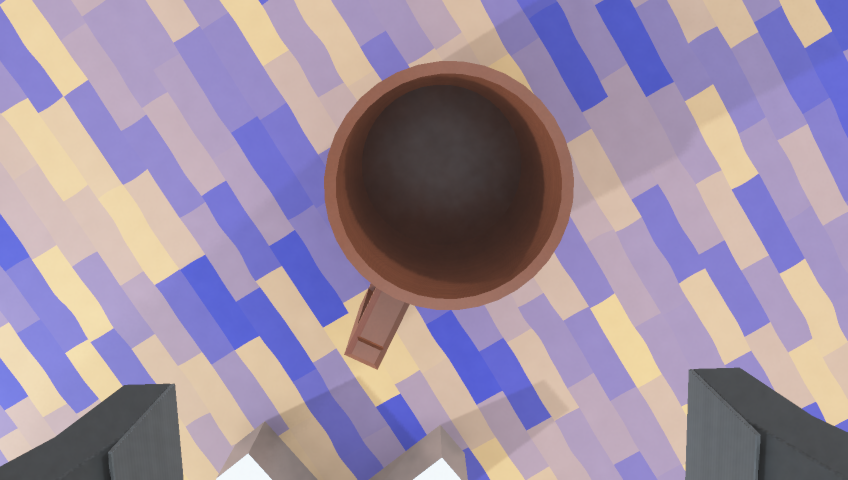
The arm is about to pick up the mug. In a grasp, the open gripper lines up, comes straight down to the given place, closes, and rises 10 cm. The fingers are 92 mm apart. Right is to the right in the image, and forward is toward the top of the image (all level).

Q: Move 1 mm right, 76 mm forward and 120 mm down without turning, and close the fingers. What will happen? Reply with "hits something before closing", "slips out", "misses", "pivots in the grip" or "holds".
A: slips out

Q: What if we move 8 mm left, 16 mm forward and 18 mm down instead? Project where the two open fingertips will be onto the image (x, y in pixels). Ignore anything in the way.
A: [164, 328] and [620, 315]

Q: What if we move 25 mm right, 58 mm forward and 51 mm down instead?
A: [341, 116] and [730, 104]
